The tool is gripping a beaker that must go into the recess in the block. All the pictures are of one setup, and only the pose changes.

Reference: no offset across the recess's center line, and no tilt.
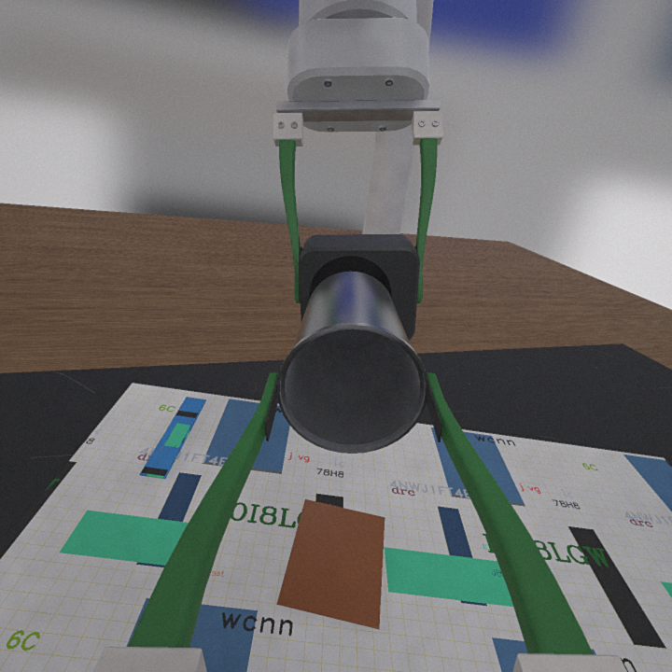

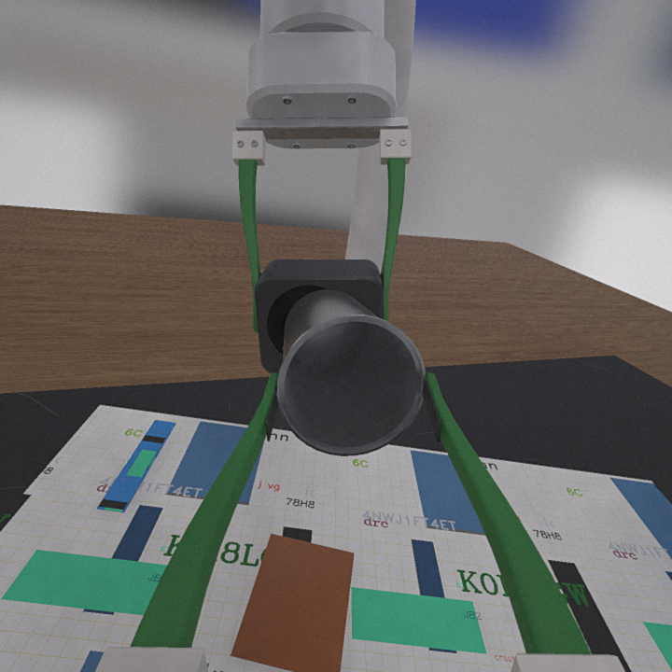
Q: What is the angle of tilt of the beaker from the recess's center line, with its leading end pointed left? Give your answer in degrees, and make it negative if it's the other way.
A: 8
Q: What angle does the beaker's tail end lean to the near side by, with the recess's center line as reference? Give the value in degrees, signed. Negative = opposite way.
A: 10
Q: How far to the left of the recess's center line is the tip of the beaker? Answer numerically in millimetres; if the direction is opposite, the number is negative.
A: -8.7
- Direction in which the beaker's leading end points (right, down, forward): [-0.14, -0.28, 0.95]

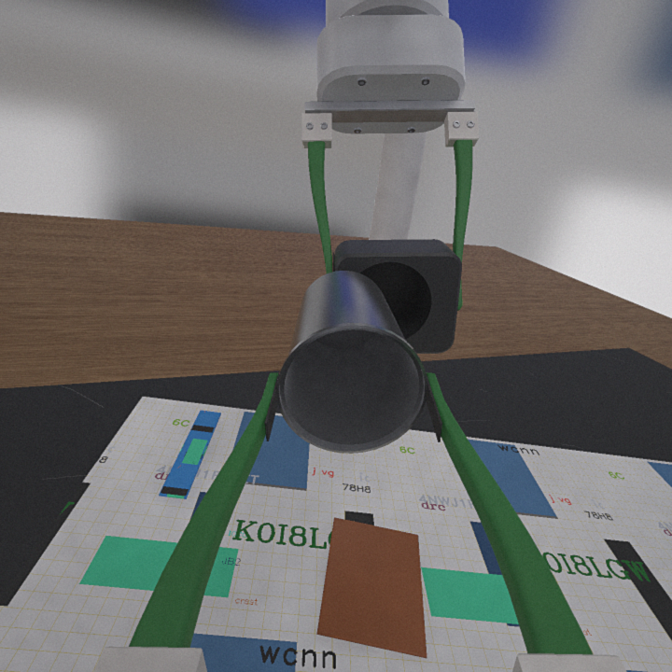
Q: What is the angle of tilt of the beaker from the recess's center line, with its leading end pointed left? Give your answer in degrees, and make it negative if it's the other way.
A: 1
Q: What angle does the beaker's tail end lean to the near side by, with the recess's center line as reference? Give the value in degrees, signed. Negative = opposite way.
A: -1
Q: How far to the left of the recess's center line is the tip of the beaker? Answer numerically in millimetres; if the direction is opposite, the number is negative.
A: 23.3
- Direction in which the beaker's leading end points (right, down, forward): [-0.03, -0.43, 0.90]
